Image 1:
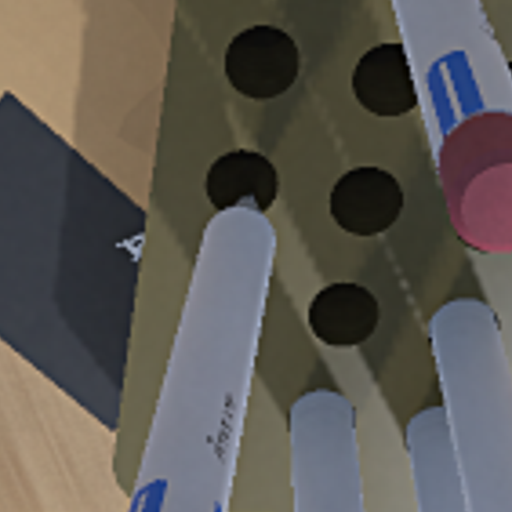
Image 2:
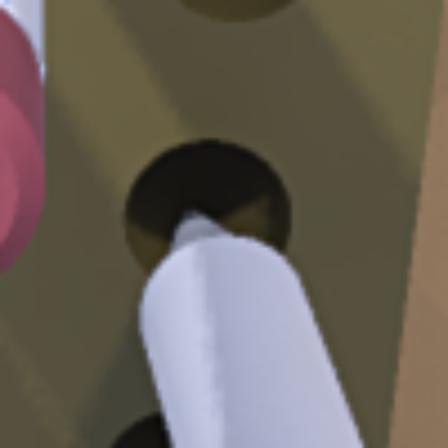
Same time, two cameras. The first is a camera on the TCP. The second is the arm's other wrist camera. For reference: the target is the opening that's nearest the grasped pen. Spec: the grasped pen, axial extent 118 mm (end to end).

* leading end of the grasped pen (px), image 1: (249, 196)

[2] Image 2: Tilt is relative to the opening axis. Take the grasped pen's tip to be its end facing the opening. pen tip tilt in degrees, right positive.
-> -5

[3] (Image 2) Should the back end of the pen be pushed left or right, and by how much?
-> Left, 5°
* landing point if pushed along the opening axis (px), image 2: (189, 205)
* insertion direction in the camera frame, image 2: [-0.07, -0.48, 0.87]

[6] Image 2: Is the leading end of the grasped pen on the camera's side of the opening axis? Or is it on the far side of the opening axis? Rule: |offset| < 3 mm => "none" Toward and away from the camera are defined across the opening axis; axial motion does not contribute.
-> none

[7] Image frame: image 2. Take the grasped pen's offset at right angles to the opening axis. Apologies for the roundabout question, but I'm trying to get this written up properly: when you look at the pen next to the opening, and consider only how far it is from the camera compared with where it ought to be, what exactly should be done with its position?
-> Move it farther from the camera
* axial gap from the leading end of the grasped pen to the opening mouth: 2.0 mm

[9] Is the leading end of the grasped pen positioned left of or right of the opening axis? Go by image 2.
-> left

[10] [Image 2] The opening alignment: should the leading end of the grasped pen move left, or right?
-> right
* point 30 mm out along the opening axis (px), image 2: (228, 418)
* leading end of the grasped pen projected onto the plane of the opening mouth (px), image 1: (249, 191)
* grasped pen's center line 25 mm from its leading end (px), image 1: (233, 267)
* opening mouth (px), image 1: (242, 184)
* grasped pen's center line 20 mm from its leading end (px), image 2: (231, 340)

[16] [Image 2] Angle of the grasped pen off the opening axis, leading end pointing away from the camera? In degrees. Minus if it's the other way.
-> 0
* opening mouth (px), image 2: (208, 219)
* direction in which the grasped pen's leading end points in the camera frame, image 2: [-0.15, -0.47, 0.87]
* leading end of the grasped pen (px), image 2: (190, 217)

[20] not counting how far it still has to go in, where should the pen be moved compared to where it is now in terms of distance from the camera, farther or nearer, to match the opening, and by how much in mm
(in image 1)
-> nearer, 1.0 mm

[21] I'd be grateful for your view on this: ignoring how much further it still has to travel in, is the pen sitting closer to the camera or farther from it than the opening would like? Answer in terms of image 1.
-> farther

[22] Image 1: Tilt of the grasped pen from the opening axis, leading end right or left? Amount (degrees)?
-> 5° right

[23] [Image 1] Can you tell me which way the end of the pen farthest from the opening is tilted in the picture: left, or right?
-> Left
